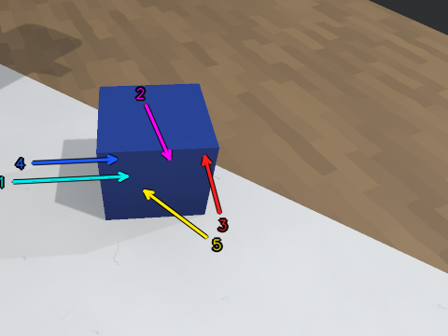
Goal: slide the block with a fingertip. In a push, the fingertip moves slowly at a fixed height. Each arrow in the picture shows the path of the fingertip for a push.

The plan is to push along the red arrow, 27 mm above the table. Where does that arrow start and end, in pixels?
From [219, 212] to [204, 156]

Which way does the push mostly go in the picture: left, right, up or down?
up

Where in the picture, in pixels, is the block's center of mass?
[152, 151]

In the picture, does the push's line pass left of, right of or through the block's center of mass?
Right of it

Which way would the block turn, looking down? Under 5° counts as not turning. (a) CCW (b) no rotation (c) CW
a
